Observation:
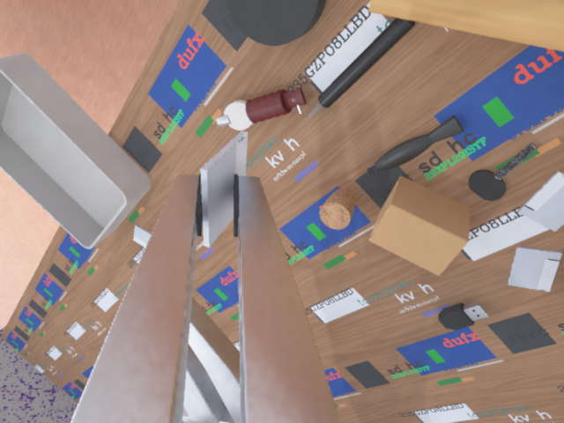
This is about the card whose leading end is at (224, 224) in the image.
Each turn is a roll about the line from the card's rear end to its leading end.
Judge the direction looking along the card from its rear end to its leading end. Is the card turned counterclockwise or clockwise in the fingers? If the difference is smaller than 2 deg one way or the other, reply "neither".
Clockwise
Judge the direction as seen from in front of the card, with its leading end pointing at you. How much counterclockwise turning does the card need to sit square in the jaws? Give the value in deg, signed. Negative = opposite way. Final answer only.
-30
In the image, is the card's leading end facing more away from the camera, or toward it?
Away
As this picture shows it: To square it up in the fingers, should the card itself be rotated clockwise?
No
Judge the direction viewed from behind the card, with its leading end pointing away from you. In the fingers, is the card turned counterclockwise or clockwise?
Clockwise
